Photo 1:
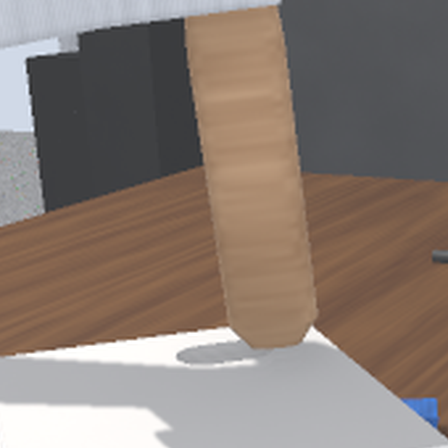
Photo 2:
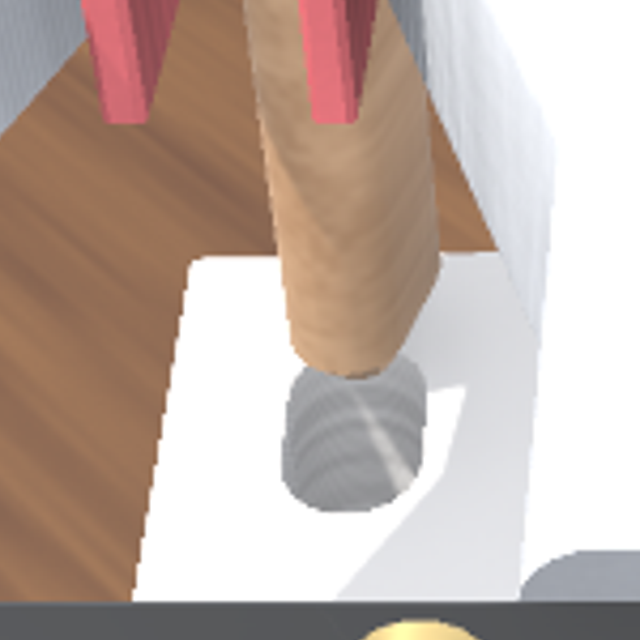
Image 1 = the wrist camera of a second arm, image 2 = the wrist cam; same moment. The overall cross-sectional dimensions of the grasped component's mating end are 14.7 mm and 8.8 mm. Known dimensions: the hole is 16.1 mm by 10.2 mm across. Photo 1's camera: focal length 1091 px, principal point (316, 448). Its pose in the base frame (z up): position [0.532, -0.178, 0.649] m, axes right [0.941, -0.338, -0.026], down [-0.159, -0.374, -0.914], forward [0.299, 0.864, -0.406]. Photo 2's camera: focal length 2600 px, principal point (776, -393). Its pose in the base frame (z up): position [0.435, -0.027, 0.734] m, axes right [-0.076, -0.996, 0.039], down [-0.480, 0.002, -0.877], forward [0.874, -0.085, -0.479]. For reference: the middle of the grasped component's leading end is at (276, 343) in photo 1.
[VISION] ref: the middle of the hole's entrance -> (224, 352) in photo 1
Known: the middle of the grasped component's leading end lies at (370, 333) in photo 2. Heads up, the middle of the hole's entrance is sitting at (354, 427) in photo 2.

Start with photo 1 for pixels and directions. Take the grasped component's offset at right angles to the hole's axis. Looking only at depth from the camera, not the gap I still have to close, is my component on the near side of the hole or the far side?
It's on the far side.
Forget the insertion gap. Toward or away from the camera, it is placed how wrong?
Too far away from the camera
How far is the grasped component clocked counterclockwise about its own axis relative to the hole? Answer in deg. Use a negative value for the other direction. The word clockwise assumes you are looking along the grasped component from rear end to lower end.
-21
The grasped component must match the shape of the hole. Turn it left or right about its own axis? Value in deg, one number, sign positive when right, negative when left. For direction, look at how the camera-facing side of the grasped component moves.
21
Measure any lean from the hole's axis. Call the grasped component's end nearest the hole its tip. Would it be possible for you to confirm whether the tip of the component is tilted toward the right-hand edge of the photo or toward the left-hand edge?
It is tilted toward the right-hand edge.
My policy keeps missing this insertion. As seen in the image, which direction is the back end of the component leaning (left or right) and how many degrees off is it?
Left, 5 degrees
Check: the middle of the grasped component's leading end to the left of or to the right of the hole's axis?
Right
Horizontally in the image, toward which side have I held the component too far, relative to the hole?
The right.
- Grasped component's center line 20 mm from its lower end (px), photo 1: (259, 223)
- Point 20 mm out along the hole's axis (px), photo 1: (217, 231)
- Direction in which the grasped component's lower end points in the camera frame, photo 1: [0.12, 0.91, 0.40]
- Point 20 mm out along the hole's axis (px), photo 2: (343, 215)
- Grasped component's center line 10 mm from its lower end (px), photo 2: (360, 240)
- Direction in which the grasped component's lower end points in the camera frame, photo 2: [-0.01, 0.83, 0.55]
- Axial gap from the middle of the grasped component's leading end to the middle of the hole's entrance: 0.5 mm
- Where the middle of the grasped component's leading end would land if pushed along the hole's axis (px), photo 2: (370, 339)
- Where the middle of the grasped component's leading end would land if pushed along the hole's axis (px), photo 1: (276, 346)
